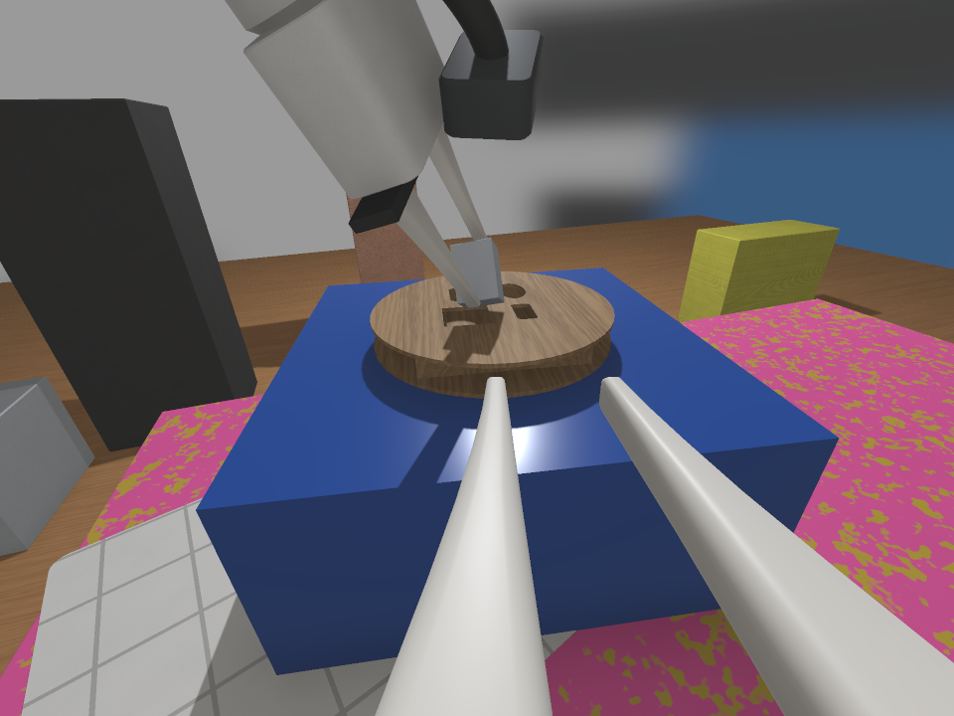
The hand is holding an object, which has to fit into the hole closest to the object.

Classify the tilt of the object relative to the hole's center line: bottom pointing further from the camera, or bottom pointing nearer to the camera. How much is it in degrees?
29 deg nearer
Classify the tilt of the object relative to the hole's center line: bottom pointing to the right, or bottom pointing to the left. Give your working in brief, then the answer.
Bottom at [481, 303]
30 mm back along its center line: [475, 255]
If it were straight, that would be at [480, 255]
The difference has a component of 4.6 px to the left
At about 1.66 px/mm, that's 4.6 / 1.66 = 2.8 mm
Its top leans asin(2.8 / 30) = 5° that way, so its bottom points to the right
=> right
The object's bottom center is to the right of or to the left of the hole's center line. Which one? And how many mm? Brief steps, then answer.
Bottom at [481, 303], hole at [466, 315]
Gap along the axis ≈ 7.9 mm
Pushed straight in, it lands at [482, 315]
Its miss has a component of 15.4 px to the right
Scale that way ≈ 1.59 px/mm
Offset = 15.4 / 1.59 = 9.7 mm
=> 9.7 mm right
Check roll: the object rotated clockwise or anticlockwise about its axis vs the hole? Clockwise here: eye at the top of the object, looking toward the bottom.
clockwise
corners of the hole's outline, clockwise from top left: [441, 308], [486, 305], [493, 322], [444, 326]
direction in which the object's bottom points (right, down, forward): [0.13, 0.99, -0.01]
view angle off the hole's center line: 68 deg
